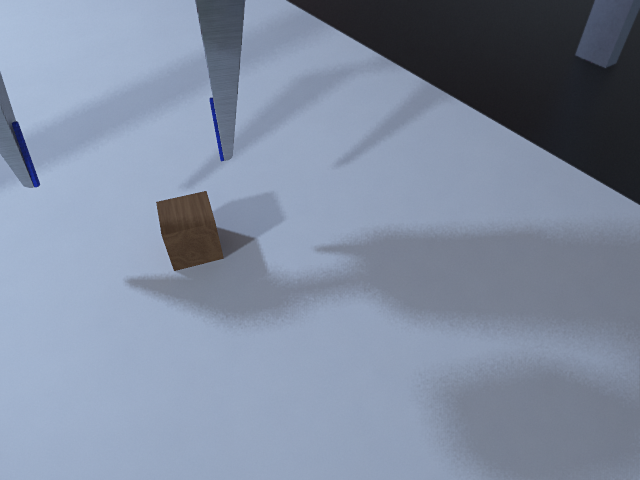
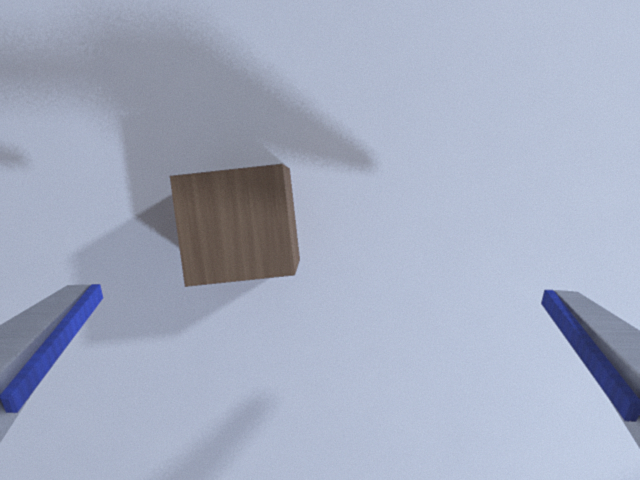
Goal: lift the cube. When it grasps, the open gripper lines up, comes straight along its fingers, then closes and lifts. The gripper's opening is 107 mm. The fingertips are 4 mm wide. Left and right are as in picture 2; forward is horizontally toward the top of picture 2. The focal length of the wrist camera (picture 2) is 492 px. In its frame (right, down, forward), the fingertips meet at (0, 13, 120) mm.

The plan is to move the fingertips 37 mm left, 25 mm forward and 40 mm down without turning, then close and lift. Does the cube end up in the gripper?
Yes.

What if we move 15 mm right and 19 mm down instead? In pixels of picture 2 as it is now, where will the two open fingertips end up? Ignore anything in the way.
(184, 276) and (564, 281)
